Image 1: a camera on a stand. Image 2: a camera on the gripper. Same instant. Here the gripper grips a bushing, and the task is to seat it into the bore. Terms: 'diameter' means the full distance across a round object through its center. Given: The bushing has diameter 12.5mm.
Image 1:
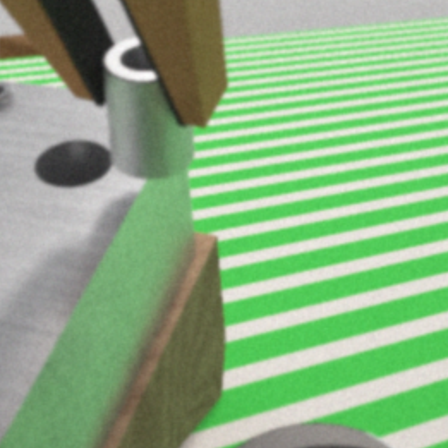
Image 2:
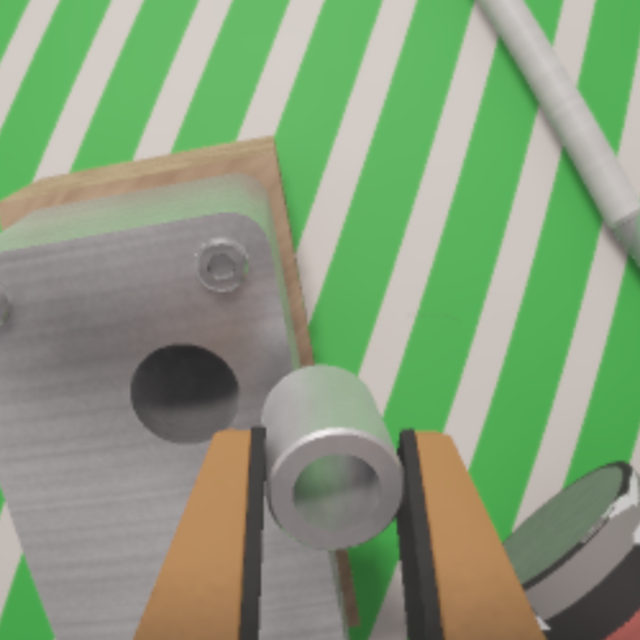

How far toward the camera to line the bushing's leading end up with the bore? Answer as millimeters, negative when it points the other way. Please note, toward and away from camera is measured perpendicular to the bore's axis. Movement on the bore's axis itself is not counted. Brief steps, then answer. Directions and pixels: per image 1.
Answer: Image 1: leading end at (152, 154), bore at (73, 163)
Image 2: leading end at (319, 419), bore at (184, 395)
Let g be the gap along the axis, d the offset away from image 1's camera, and s the offset to the right in image 1
s ≈ 12.2 mm
In image 1 it looks -0.5 mm out along the axis: 0.8 g + 0.6 d - 0.02 s = -0.5
In image 2 it looks -0.7 mm out along the axis: 0.41 g - 0.59 d - 0.69 s = -0.7
Solving: g = 6.2 mm, d = -8.7 mm
Answer: -8.7
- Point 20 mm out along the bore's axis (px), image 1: (56, 59)
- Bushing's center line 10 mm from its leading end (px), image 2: (328, 458)
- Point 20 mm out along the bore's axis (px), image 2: (165, 479)
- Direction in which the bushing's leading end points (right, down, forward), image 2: [-0.03, -0.12, 0.99]
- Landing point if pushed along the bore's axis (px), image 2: (316, 396)
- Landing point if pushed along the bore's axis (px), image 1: (156, 187)
